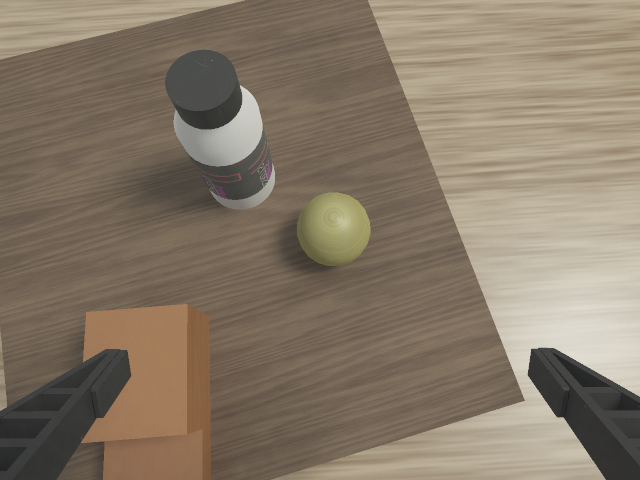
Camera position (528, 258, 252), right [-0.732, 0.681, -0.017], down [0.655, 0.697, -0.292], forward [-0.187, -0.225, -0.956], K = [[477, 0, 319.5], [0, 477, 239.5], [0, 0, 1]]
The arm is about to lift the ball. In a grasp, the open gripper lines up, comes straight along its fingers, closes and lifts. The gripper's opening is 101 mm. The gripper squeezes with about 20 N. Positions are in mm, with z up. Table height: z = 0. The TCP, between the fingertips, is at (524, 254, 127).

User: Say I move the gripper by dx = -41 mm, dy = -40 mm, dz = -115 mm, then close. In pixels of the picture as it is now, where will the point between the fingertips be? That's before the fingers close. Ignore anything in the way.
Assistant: (333, 258)

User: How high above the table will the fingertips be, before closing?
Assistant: 12 mm

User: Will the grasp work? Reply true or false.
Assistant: false
